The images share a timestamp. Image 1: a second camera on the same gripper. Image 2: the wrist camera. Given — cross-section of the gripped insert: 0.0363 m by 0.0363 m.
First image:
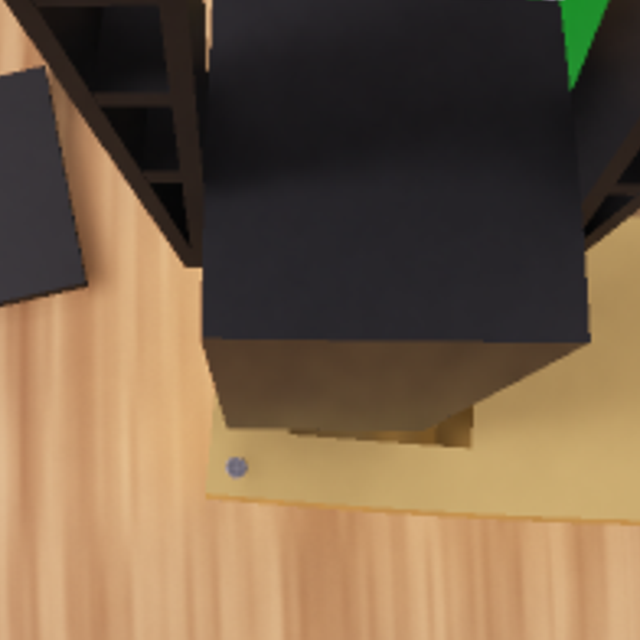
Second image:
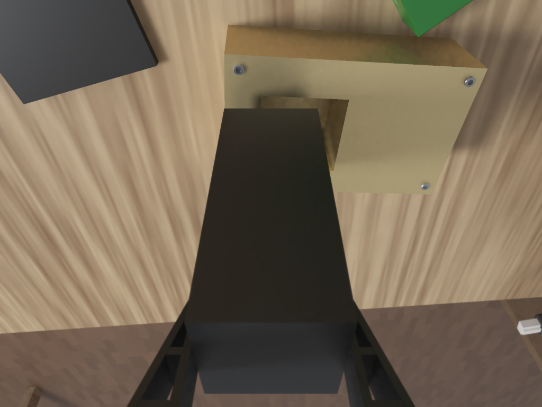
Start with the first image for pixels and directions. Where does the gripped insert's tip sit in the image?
[326, 333]
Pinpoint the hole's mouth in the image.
[387, 350]
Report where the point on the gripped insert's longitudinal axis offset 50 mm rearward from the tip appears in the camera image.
[353, 265]
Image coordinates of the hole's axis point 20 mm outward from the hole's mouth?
[406, 330]
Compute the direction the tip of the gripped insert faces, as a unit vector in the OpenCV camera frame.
[-0.01, 0.23, 0.97]
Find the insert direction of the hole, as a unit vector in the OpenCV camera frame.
[-0.06, 0.25, 0.97]
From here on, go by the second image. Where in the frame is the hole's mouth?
[300, 136]
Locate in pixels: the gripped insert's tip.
[271, 147]
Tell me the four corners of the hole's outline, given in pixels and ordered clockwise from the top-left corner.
[261, 95], [349, 99], [333, 170], [257, 168]
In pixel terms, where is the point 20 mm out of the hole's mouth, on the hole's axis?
[305, 162]
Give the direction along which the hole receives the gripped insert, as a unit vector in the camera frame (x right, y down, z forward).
[-0.04, -0.66, 0.75]
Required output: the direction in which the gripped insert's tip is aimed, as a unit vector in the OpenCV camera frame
[0.00, -0.67, 0.74]
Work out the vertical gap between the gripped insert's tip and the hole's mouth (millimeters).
10.3 mm
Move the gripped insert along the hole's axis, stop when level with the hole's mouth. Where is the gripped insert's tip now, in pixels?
[269, 134]
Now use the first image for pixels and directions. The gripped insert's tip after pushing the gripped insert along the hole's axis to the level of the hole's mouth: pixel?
[320, 343]
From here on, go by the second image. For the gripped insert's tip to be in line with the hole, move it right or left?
Right
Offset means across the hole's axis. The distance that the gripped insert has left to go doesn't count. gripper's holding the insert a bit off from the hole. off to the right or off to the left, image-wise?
to the left
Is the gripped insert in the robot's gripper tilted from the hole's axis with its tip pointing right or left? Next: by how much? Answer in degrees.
Right, 3°
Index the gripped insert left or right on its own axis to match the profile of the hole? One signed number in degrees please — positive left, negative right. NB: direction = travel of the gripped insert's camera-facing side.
-4
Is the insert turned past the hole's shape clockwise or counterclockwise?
counterclockwise
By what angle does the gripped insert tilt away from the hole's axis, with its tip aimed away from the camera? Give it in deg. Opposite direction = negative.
0
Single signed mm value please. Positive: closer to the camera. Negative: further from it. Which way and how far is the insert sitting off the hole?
3.0
